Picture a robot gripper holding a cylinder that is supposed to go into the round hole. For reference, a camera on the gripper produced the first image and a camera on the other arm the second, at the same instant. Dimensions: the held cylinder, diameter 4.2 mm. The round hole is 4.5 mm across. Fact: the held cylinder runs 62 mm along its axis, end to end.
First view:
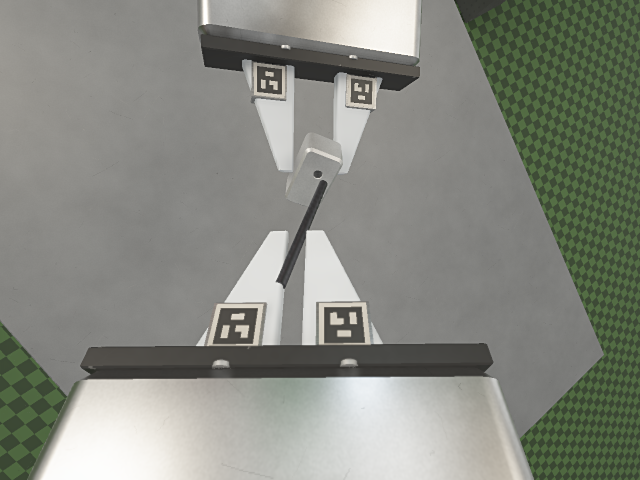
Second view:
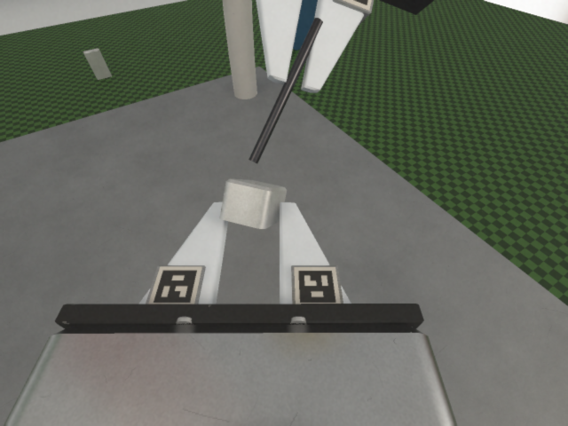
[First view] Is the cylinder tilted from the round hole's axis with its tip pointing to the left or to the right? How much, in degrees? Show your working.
Tip at (323, 183)
50 mm back along its center line: (290, 259)
If it were straight, that would be at (324, 263)
The difference has a component of 33.5 px to the left
At about 2.7 px/mm, that's 33.5 / 2.7 = 12.4 mm
Its back end leans asin(12.4 / 50) = 14° that way, so its tip points to the right
So: 14° right

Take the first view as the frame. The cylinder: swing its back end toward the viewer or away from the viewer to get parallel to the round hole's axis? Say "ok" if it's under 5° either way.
ok

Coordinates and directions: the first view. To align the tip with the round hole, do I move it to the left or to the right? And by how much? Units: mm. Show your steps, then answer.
Tip at (323, 183), round hole at (317, 174)
Gap along the axis ≈ 8.6 mm
Pushed straight in, it lands at (323, 173)
Its miss has a component of 5.4 px to the right
Scale that way ≈ 2.01 px/mm
Offset = 5.4 / 2.01 = 2.7 mm
So: 2.7 mm left
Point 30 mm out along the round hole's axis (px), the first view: (317, 213)
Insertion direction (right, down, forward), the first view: [0.00, -0.71, 0.70]
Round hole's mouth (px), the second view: (255, 183)
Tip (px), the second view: (253, 161)
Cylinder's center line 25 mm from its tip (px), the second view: (278, 106)
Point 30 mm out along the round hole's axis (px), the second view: (269, 111)
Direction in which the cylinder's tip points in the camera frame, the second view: [-0.44, 0.90, 0.08]
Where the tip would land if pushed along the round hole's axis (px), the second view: (249, 181)

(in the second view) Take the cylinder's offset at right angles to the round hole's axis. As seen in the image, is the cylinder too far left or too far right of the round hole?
Too far left

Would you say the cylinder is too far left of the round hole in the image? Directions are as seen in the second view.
Yes

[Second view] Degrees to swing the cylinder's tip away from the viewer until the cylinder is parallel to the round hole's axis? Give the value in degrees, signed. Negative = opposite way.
1
